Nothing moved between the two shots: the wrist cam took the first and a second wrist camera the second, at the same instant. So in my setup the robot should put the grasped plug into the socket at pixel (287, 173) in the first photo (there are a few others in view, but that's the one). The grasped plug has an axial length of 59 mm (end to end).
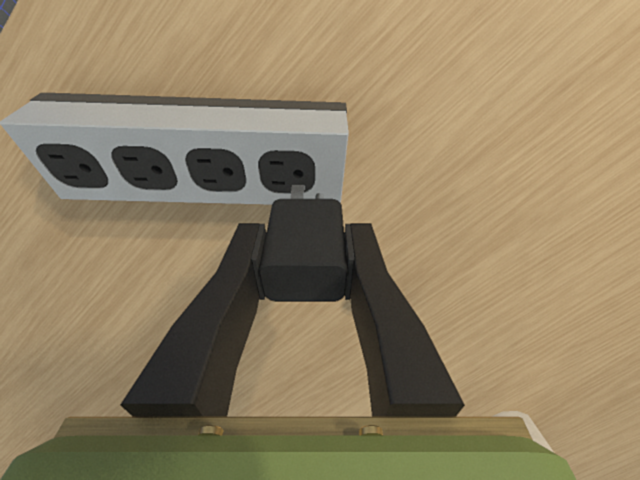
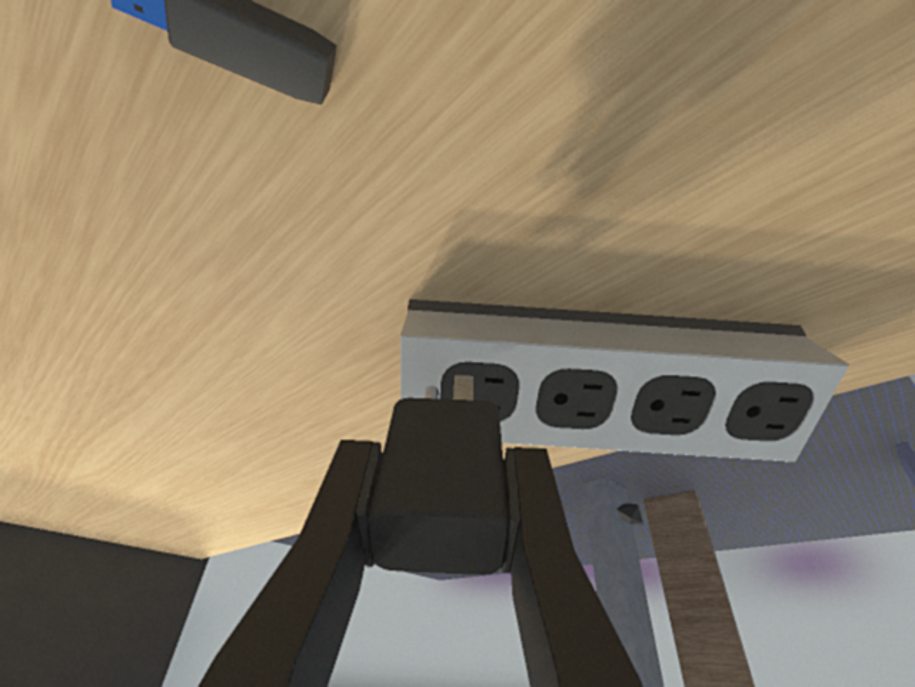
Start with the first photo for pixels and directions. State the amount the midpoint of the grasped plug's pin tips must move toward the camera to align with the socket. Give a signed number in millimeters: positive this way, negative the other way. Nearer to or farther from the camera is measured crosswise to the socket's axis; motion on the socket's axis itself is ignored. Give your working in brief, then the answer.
The first photo: tip at [308, 196], socket at [287, 173]
The second photo: tip at [448, 390], socket at [479, 393]
Let g be the gap along the axis, d the offset away from the first photo's camera, and s the offset to the right in the first photo
s ≈ 12.3 mm
In the first photo it looks 9.7 mm out along the axis: 0.59 g + 0.81 d - 0.05 s = 9.7
In the second photo it looks -1.5 mm out along the axis: 0.56 g - 0.81 d - 0.18 s = -1.5
Solving: g = 9.6 mm, d = 5.7 mm
Final answer: 5.7
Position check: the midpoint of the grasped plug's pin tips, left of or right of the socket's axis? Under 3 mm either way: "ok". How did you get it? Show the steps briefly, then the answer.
Tip at [308, 196], socket at [287, 173]
Gap along the axis ≈ 9.6 mm
Pushed straight in, it lands at [309, 184]
Its miss has a component of 22.8 px right
Scale that way ≈ 1.85 px/mm
Offset = 22.8 / 1.85 = 12.3 mm
Final answer: Right
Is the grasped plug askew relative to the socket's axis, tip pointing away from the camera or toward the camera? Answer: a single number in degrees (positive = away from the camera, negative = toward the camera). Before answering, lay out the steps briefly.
Tip at [308, 196]
50 mm back along its center line: [304, 267]
If it were straight, that would be at [304, 273]
The difference has a component of 6.0 px toward the camera
At about 1.43 px/mm, that's 6.0 / 1.43 = 4.2 mm
Its tail end leans asin(4.2 / 50) = 5° that way, so its tip points away from the camera
Final answer: 5
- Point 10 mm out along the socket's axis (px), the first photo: [285, 185]
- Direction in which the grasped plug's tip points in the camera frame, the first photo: [0.00, -0.69, 0.73]
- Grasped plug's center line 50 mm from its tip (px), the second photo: [440, 513]
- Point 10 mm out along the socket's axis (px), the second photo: [479, 409]
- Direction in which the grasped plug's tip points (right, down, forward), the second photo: [0.03, -0.53, 0.85]
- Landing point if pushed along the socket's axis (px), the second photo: [449, 376]
